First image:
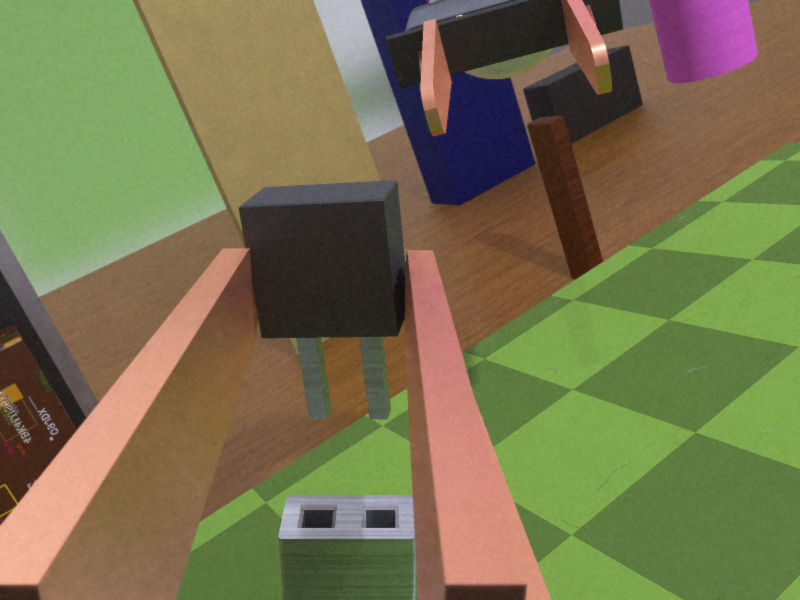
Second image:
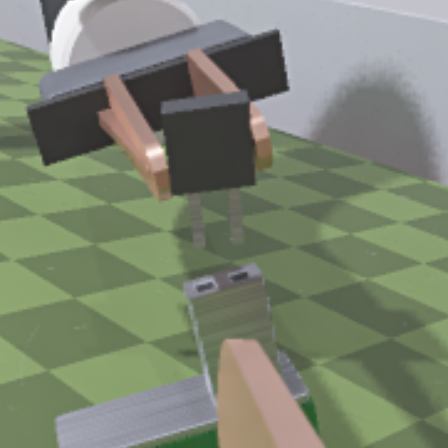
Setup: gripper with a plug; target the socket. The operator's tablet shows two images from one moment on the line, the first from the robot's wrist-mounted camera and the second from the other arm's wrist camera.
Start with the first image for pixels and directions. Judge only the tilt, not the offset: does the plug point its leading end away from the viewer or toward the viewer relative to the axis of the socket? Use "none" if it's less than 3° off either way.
none
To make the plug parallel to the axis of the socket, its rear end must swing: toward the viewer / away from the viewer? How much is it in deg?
0°
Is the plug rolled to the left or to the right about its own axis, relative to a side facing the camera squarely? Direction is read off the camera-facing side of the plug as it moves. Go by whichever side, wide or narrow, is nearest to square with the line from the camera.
Left
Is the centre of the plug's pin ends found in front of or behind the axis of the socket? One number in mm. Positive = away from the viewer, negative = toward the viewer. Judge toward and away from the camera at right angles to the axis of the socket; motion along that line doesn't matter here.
+9.2
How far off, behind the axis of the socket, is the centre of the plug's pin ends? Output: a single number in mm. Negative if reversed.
+9.2
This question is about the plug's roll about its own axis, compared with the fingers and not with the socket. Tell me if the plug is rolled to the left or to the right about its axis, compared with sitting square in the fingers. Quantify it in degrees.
11° left
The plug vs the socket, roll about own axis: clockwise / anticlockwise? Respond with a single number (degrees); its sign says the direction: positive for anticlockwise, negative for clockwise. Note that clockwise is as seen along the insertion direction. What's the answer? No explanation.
-10
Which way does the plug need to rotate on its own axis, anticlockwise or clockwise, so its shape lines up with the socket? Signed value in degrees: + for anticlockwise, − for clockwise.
+10
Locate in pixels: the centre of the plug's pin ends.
(350, 414)
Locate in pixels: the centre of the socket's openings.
(349, 516)
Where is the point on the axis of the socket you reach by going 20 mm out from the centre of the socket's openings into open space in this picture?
(347, 424)
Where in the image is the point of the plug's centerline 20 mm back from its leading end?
(337, 320)
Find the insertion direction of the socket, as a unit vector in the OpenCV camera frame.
[-0.01, 0.93, 0.37]
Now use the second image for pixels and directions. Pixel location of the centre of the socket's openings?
(222, 280)
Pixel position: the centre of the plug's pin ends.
(218, 244)
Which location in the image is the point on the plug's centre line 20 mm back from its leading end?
(212, 182)
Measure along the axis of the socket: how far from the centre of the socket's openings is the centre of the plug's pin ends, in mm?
16.9 mm
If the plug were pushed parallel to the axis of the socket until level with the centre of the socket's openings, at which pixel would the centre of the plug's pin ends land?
(228, 291)
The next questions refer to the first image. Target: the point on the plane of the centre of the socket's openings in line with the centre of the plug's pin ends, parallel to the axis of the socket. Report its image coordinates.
(351, 487)
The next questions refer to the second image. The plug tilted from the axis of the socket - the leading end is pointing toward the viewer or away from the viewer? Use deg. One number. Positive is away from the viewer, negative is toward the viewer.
-1
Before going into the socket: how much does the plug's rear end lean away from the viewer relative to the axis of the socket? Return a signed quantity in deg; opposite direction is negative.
+1
